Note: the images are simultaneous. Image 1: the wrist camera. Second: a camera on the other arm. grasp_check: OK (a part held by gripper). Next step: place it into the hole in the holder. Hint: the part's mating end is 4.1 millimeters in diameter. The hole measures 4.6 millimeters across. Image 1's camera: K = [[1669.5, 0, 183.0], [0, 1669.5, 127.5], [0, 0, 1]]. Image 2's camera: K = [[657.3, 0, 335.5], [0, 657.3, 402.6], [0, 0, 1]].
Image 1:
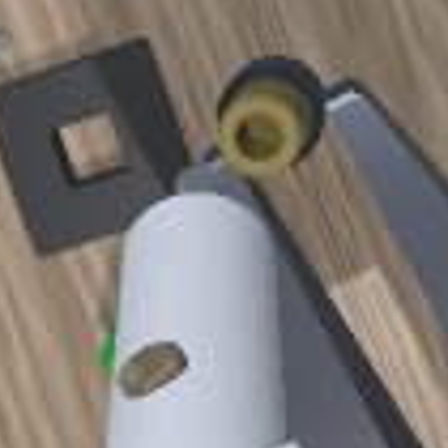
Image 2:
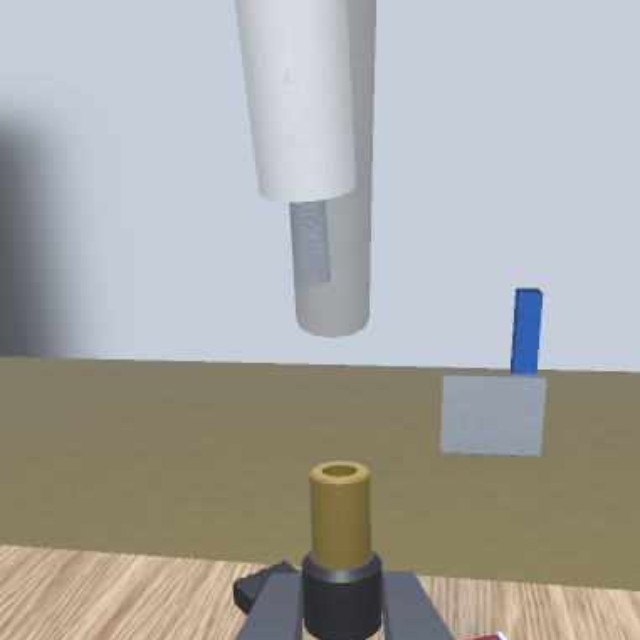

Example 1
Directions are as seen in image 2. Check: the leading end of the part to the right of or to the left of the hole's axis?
left
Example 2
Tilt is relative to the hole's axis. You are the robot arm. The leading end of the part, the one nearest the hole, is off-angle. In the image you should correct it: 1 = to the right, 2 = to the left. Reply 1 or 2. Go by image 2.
2
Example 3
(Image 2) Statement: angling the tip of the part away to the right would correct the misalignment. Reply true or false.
false
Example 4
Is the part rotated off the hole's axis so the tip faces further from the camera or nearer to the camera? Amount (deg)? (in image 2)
19 degrees further
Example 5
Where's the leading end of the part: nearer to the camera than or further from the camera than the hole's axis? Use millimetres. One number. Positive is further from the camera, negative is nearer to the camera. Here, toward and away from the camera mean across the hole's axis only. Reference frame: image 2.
1
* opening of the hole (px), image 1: (258, 137)
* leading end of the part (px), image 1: (198, 187)
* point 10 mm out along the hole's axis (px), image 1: (249, 154)
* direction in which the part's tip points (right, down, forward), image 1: [0.01, -0.44, 0.90]
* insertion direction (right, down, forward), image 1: [0.13, -0.15, 0.98]
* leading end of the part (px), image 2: (315, 279)
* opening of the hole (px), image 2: (339, 470)
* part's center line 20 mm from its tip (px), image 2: (300, 110)
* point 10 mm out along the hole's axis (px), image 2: (338, 398)
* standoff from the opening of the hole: 25 mm
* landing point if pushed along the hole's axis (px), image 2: (320, 468)
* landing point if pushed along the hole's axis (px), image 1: (230, 139)
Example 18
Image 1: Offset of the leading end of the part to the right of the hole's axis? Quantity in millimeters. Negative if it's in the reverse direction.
-3
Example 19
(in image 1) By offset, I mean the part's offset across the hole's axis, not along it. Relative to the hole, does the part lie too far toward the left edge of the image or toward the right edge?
It lies too far toward the left edge.
